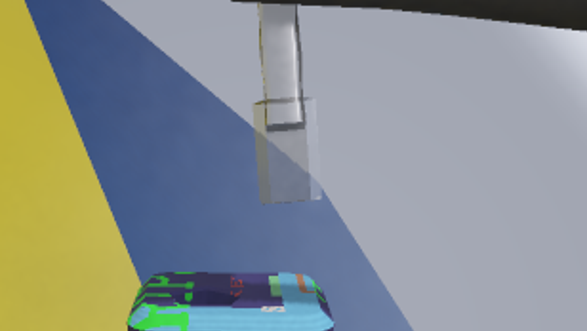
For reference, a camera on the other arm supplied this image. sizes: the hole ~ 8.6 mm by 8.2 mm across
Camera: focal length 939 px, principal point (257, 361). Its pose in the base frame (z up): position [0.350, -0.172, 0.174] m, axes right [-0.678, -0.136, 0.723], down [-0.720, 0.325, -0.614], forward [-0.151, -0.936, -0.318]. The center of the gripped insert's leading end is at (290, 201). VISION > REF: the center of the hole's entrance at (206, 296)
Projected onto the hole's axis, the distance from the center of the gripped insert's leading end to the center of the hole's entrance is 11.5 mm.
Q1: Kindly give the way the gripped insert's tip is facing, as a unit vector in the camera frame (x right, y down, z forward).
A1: [0.08, 0.98, 0.18]
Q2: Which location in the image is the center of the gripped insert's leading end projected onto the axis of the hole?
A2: (205, 201)
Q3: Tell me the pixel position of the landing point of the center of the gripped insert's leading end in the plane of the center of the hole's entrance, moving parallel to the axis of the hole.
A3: (288, 296)
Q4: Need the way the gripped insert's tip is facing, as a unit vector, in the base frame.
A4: [-0.79, 0.14, -0.60]
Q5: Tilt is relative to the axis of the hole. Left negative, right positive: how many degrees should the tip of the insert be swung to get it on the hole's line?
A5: -5°
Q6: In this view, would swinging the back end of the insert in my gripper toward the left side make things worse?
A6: Yes
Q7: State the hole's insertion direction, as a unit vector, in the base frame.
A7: [-0.72, 0.00, -0.70]
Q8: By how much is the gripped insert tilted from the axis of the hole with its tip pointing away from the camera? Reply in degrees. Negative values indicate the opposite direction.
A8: -9
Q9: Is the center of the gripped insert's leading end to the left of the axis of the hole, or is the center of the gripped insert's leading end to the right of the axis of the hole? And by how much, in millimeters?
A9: right, 10.0 mm
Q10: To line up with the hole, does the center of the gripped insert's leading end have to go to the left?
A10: yes
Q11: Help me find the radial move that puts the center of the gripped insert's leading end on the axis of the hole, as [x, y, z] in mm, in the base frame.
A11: [6.9, 1.9, -7.1]
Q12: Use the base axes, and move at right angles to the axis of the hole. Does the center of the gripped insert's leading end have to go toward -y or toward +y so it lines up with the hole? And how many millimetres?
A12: +y, 1.9 mm
